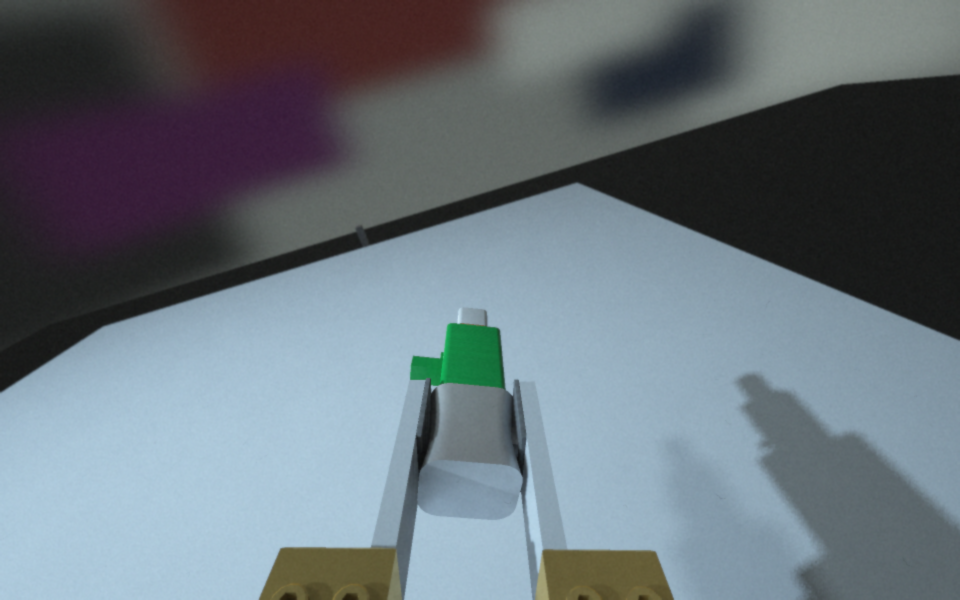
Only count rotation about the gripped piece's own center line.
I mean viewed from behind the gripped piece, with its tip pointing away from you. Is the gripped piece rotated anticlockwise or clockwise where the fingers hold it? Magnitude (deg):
6° clockwise
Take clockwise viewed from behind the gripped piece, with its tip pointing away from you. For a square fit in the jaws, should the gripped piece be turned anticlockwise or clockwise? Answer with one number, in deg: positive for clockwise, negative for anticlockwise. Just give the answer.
-6
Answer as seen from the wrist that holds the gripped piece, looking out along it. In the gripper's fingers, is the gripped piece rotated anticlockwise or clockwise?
clockwise
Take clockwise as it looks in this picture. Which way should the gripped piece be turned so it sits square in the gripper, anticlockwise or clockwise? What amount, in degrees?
6° anticlockwise
